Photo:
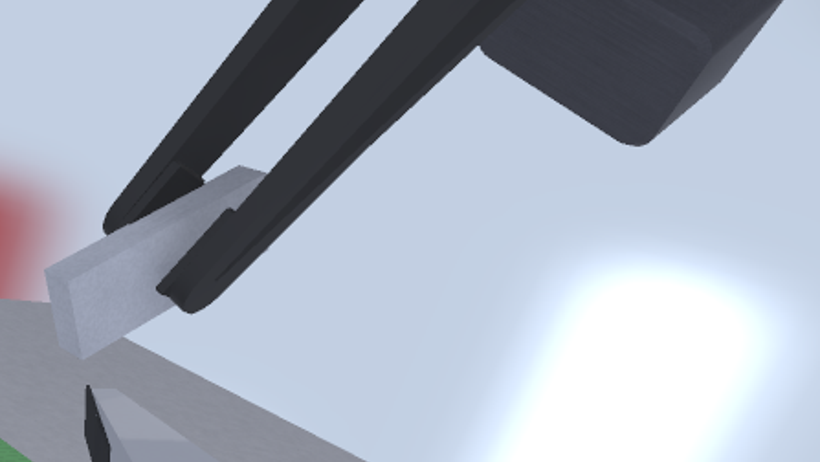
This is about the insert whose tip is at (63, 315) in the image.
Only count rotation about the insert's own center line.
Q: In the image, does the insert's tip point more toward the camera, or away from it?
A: Toward
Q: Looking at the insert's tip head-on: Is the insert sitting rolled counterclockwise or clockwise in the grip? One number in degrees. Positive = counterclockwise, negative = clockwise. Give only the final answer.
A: 26.1
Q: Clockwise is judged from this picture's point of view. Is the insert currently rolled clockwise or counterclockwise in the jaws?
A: Counterclockwise
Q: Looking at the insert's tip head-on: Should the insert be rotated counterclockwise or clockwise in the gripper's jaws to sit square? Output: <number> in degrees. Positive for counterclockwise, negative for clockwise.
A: -26.1
